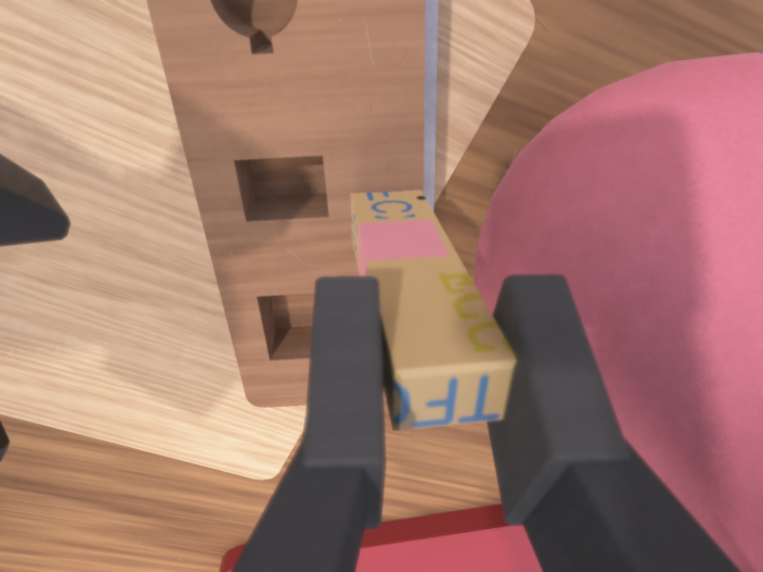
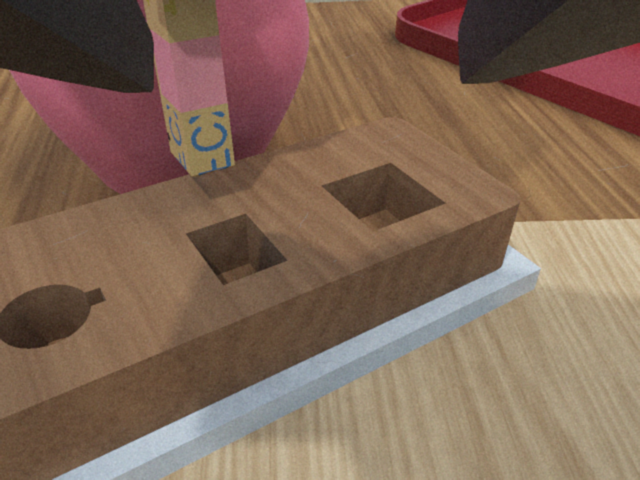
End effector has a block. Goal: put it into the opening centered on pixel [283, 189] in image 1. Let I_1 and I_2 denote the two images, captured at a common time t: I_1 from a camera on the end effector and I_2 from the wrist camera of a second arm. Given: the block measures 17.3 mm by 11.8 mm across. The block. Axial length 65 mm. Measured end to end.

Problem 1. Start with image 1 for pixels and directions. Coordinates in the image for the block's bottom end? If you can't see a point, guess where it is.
(385, 212)
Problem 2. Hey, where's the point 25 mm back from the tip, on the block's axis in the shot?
(403, 262)
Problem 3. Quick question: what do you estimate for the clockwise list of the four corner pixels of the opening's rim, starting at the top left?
(233, 160), (322, 155), (329, 217), (246, 221)
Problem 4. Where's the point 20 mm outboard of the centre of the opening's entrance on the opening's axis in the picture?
(272, 222)
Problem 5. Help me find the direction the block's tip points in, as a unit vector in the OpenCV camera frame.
[-0.14, -0.53, 0.84]
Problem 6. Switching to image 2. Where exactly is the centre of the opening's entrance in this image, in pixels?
(235, 246)
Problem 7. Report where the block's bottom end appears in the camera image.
(202, 161)
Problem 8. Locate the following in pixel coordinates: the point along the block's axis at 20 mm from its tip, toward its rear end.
(191, 88)
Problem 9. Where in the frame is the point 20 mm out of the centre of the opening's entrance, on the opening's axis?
(229, 178)
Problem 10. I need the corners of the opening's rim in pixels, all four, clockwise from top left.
(185, 233), (245, 213), (287, 260), (223, 285)
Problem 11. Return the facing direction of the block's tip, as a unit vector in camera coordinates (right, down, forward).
[0.03, 0.83, 0.56]
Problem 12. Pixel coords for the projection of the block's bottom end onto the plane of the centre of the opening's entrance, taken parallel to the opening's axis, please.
(206, 191)
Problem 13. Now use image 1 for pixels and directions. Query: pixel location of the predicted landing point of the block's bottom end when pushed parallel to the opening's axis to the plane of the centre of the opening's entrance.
(383, 197)
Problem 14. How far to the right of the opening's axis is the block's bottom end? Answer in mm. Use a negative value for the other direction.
26.4
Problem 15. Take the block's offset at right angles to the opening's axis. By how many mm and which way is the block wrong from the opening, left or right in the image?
26.4 mm right
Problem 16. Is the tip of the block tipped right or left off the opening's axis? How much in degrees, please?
5.6° left
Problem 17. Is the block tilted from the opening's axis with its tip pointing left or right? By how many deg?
5.6° left
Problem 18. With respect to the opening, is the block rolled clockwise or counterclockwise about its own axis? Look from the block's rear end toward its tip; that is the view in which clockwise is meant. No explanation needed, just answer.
clockwise
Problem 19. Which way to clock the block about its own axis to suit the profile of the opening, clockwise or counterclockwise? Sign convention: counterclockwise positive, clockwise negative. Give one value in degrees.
2.9
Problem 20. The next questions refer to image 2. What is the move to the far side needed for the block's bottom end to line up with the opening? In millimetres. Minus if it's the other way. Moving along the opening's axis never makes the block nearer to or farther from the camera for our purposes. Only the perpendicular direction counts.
-25.7
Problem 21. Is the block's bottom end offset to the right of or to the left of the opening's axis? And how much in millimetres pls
6.0 mm left
